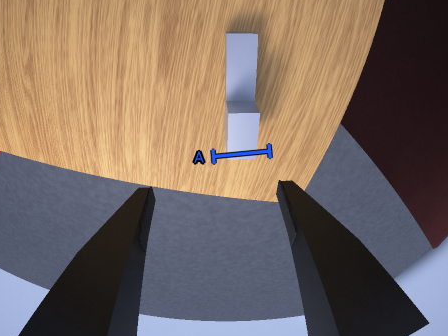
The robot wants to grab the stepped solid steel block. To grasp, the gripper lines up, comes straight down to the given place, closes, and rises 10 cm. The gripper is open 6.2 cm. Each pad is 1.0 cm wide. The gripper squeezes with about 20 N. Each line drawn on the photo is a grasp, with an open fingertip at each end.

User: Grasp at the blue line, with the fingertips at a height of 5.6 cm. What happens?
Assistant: The fingers miss it, and close on air.
